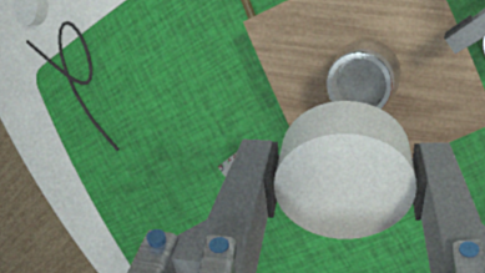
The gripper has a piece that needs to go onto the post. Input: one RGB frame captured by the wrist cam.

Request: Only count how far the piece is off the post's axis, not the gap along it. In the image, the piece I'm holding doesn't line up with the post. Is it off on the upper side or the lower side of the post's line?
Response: lower
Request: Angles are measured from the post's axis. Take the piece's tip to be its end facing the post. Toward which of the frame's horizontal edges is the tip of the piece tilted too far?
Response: Toward the top edge
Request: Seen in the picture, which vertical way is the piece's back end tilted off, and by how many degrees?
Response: Down, 19°
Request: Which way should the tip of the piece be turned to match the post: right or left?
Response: Right
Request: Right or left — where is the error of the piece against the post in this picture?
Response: Right
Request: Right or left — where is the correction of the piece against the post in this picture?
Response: Left
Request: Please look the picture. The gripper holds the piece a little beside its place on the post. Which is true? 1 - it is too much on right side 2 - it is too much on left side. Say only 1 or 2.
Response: 1
